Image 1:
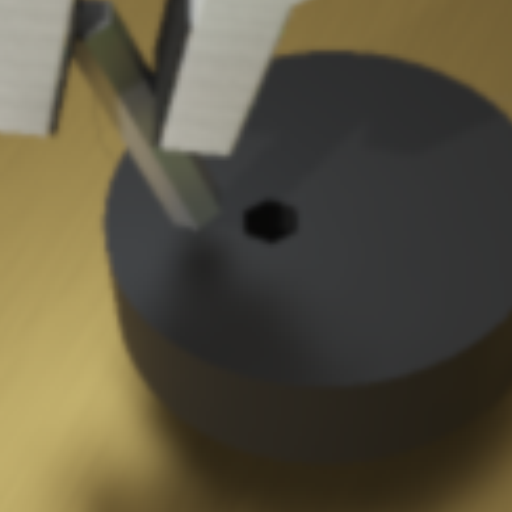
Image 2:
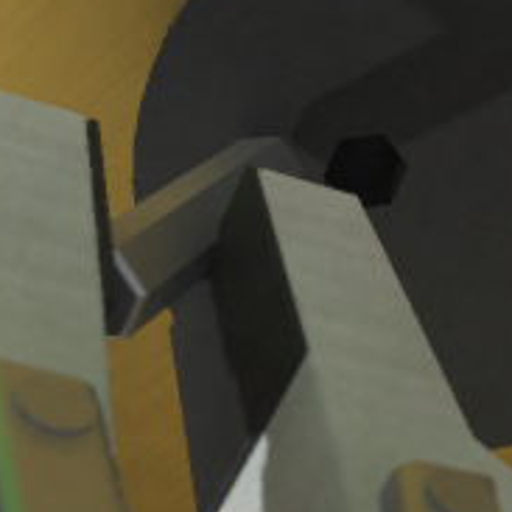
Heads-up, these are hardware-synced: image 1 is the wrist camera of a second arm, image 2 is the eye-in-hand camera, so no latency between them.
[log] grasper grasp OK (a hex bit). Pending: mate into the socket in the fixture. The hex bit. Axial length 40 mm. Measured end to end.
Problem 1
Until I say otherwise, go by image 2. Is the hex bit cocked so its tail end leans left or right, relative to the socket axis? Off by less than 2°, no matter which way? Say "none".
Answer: left
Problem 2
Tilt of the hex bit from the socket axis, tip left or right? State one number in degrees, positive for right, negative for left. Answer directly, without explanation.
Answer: 16
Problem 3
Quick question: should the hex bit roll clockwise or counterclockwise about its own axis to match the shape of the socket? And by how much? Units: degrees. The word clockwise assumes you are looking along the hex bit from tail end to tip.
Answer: counterclockwise, 1°
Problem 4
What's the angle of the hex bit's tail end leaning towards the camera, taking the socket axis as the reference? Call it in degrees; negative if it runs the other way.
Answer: 6
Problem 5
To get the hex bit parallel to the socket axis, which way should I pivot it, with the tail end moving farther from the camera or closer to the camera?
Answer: farther
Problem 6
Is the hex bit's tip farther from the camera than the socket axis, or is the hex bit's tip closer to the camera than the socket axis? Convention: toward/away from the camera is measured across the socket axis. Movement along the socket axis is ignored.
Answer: closer
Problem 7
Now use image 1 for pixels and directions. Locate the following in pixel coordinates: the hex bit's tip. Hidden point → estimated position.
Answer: (199, 209)
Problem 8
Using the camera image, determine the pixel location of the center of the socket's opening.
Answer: (270, 221)
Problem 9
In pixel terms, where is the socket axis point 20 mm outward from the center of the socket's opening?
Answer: (263, 122)
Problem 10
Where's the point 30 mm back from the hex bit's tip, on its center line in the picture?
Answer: (114, 67)
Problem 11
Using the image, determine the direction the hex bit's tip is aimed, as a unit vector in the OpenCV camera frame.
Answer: [0.37, 0.59, 0.72]
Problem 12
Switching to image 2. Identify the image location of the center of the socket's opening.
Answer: (365, 172)
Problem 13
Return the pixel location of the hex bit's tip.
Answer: (266, 171)
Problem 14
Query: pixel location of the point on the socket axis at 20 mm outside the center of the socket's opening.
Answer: (371, 249)
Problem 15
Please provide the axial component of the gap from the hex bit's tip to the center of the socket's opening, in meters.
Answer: 0.0056 m
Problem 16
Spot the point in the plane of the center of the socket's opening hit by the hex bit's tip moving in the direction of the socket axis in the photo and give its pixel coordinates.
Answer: (268, 152)
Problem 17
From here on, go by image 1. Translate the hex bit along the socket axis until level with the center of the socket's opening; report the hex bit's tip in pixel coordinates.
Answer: (201, 235)
